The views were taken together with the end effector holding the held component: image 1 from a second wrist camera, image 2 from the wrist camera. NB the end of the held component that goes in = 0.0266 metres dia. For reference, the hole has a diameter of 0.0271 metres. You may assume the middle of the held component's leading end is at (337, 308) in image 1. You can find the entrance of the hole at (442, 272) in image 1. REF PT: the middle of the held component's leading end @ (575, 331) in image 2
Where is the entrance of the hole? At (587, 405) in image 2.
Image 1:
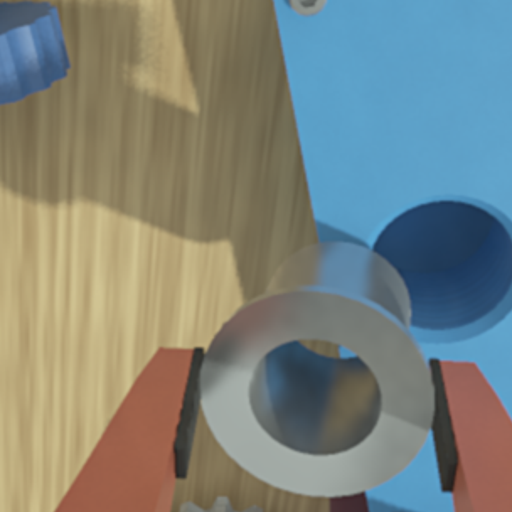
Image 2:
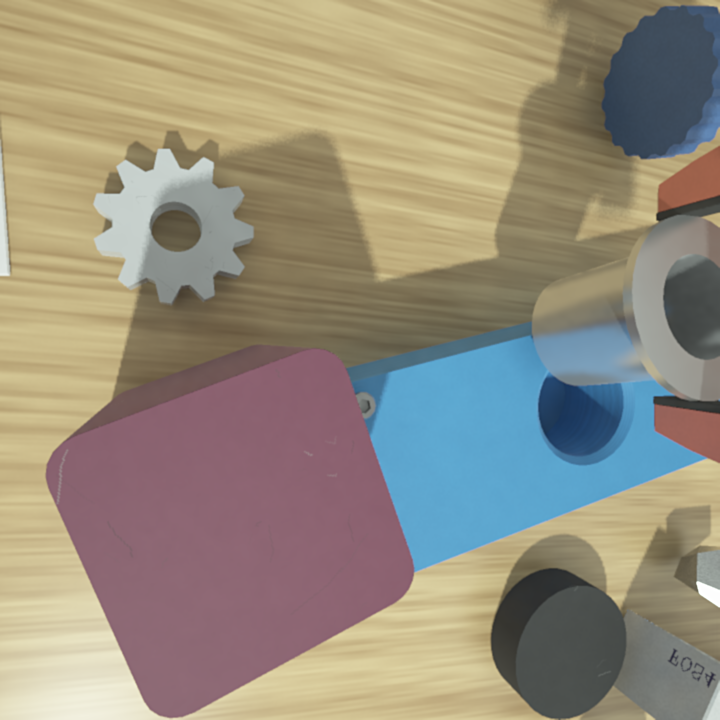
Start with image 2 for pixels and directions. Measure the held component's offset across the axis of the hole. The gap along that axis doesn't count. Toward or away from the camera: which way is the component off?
Toward the camera

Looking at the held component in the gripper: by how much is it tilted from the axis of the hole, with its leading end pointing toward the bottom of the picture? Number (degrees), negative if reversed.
8

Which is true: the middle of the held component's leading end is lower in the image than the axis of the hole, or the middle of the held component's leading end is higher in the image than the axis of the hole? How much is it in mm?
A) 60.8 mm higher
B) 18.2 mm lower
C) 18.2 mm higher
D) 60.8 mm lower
C

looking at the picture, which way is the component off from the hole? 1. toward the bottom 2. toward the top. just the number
2

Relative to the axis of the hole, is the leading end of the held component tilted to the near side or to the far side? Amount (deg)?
near side, 4 degrees
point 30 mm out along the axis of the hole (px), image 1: (466, 365)
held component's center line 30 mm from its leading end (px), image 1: (315, 392)
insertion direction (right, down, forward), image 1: [0.05, -0.47, 0.88]
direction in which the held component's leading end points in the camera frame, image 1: [0.18, -0.39, 0.90]
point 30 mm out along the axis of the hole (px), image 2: (693, 422)
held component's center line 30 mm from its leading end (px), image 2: (692, 308)
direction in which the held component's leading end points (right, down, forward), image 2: [-0.38, 0.10, 0.92]
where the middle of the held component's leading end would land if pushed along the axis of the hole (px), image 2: (566, 331)
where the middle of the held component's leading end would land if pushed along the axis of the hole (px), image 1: (337, 299)

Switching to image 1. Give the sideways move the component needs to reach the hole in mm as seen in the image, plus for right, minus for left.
+19.8 mm

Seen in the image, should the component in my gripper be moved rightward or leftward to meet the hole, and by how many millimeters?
Rightward, 19.8 mm
